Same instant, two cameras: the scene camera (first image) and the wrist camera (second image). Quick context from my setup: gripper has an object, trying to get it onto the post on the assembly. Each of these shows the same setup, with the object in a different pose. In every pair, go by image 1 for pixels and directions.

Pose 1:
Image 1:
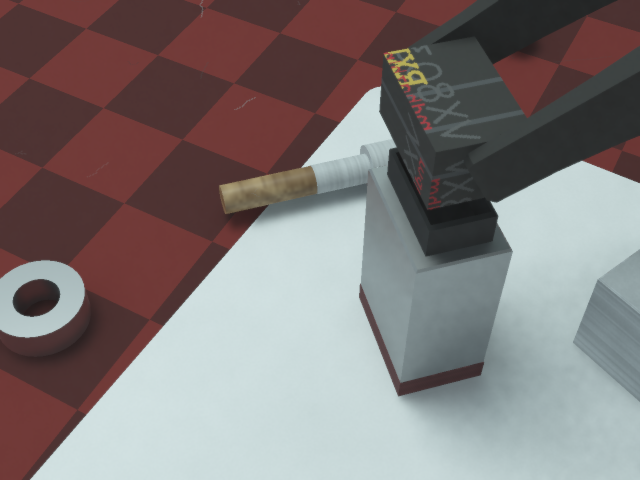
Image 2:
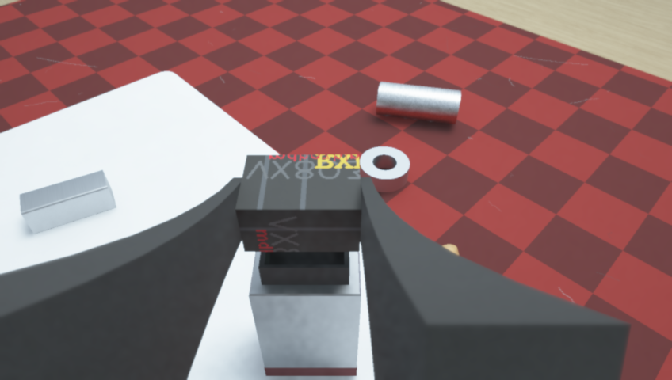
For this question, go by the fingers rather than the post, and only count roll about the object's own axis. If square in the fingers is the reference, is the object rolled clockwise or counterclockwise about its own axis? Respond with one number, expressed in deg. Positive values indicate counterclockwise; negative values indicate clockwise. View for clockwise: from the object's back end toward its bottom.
0

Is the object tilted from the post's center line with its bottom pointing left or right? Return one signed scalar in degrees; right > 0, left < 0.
0

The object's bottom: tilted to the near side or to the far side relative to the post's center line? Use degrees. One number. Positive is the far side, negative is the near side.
0

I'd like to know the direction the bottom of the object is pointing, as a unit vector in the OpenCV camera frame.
[0.00, 0.64, 0.77]

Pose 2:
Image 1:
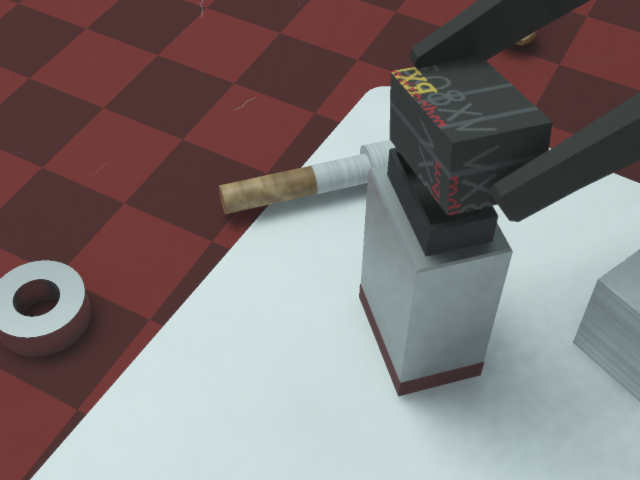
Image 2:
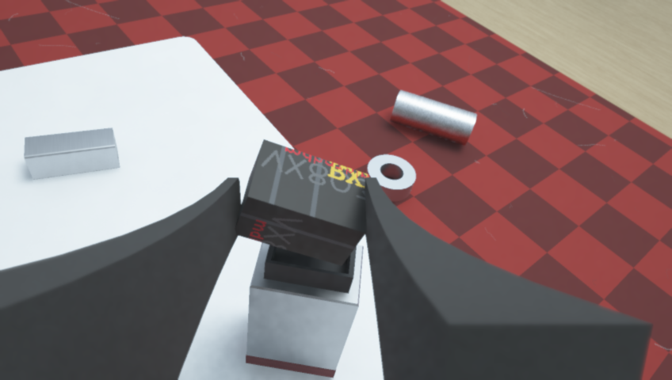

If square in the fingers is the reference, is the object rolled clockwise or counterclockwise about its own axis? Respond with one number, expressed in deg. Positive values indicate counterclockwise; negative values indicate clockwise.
-5

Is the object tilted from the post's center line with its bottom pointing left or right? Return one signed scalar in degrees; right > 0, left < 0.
5

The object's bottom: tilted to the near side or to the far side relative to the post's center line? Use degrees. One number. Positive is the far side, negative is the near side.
-12

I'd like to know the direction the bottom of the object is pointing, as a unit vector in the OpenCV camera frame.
[0.03, 0.80, 0.60]
